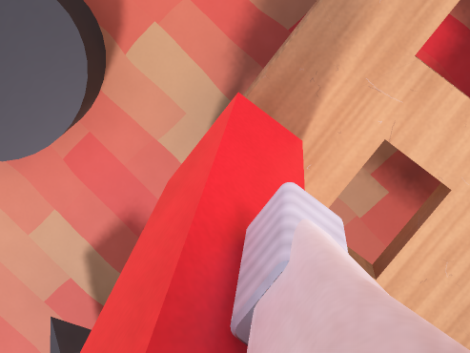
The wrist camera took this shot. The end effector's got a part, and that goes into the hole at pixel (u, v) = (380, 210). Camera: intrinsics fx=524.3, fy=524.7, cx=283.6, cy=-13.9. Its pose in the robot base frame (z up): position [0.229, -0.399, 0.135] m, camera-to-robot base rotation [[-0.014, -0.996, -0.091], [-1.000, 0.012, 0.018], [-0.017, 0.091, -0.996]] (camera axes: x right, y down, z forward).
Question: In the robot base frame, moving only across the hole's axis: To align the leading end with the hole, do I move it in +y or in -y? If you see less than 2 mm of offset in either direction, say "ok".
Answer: -y

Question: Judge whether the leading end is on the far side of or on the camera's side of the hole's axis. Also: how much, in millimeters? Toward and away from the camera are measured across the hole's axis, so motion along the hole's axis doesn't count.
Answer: Camera's side, 12.1 mm

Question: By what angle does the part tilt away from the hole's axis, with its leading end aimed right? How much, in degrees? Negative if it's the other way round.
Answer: 0

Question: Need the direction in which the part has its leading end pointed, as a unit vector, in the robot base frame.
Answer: [0.00, 0.00, -1.00]

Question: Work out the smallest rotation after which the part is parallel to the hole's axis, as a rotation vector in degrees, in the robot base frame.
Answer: [0, 0, 0]
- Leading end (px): (235, 160)
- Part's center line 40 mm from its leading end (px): (199, 295)
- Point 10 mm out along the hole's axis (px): (389, 238)
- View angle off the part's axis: 24 degrees
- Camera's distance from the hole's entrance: 11.7 cm
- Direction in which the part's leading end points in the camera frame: [0.02, -0.09, 1.00]

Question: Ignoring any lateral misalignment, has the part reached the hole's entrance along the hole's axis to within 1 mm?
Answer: Yes
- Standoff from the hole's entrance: 0.2 mm
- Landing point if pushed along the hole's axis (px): (235, 160)
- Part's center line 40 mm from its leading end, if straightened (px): (199, 295)
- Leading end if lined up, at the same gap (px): (380, 210)
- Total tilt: 0 degrees
